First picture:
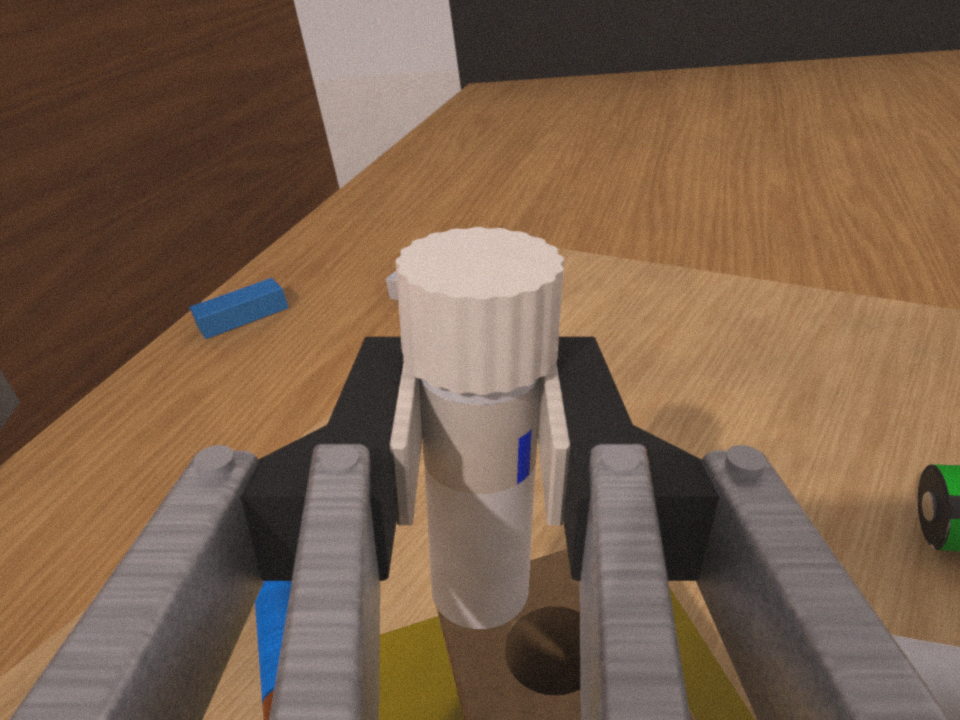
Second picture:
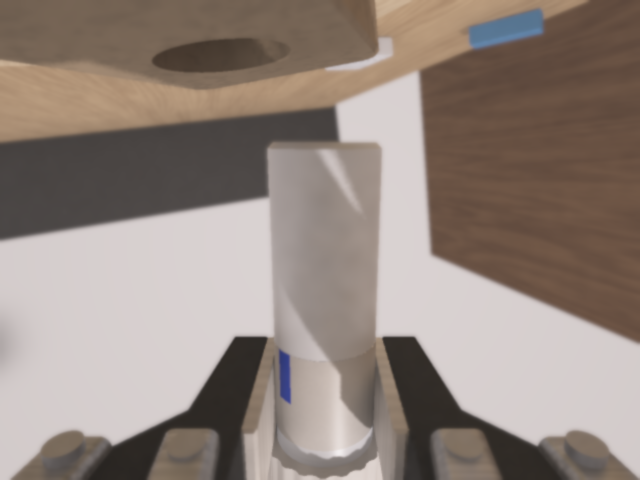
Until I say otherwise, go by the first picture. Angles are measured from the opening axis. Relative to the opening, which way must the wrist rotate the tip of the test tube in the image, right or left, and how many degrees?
Right, 7 degrees

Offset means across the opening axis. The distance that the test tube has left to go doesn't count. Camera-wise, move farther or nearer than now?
Nearer

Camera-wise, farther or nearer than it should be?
Farther

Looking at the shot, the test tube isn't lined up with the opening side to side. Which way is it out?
Left

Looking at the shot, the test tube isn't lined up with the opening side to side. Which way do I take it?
Right

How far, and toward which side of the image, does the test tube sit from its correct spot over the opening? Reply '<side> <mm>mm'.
left 13mm
